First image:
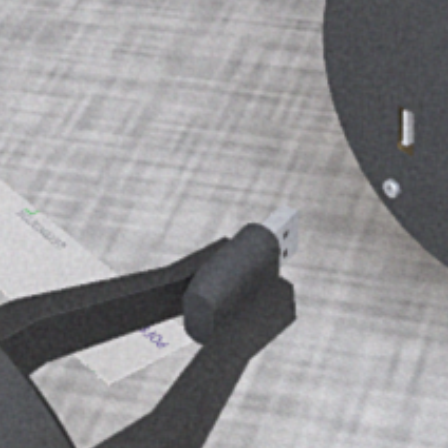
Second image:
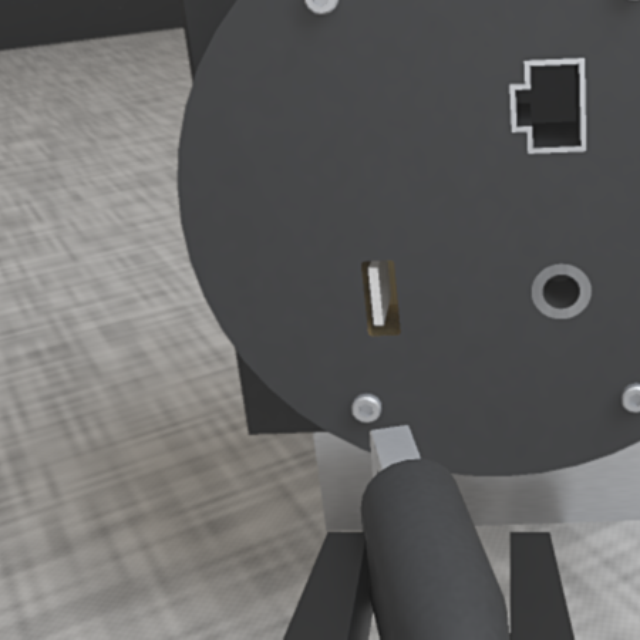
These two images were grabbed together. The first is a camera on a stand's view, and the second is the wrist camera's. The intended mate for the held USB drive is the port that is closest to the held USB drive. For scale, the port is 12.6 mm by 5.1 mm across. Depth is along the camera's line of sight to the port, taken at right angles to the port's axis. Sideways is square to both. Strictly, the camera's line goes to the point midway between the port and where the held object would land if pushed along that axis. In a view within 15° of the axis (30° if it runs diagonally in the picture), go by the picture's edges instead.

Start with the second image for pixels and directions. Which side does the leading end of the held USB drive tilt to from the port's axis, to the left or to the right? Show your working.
Leading end at (391, 471)
20 mm back along its center line: (425, 579)
If it were straight, that would be at (368, 585)
The difference has a component of 54.1 px to the right
At about 10.1 px/mm, that's 54.1 / 10.1 = 5.4 mm
Its back end leans asin(5.4 / 20) = 16° that way, so its leading end points to the left
So: left
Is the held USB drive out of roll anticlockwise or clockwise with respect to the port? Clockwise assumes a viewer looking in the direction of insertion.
clockwise
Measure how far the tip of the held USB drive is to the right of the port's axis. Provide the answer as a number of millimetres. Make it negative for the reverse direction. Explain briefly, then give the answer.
Leading end at (391, 471), port at (381, 298)
Gap along the axis ≈ 42.5 mm
Pushed straight in, it lands at (422, 317)
Its miss has a component of 44.7 px to the right
Scale that way ≈ 6.5 px/mm
Offset = 44.7 / 6.5 = 6.9 mm
So: 6.9
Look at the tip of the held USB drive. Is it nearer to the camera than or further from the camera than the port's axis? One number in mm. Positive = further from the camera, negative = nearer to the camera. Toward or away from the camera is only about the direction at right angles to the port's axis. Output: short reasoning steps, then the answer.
The second image: leading end at (391, 471), port at (381, 298)
The first image: leading end at (290, 227), port at (405, 131)
Let g be the gap along the axis, d the offset away from the second image's camera, and s the offset to the right in the second image
s ≈ 6.9 mm
In the second image it looks 18.9 mm out along the axis: 0.42 g + 0.91 d - 0.05 s = 18.9
In the first image it looks 33.4 mm out along the axis: 0.81 g + 0.51 d - 0.28 s = 33.4
Solving: g = 42.7 mm, d = 1.4 mm
So: 1.4
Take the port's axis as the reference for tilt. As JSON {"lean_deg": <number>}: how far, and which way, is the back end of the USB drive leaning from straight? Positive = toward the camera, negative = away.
{"lean_deg": 5}
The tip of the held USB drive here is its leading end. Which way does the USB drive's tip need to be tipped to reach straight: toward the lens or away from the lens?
Toward the lens, by 5°.
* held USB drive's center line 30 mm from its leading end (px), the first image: (217, 299)
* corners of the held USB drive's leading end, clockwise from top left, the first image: (282, 203), (299, 209), (298, 251), (281, 244)
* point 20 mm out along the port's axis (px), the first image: (344, 164)
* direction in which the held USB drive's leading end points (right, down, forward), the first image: [0.55, -0.46, 0.70]
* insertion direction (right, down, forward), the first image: [0.76, -0.36, 0.54]
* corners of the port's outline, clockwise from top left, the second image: (360, 261), (394, 260), (401, 335), (368, 336)
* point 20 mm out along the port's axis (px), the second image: (363, 358)
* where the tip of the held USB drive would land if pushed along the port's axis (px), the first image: (423, 153)
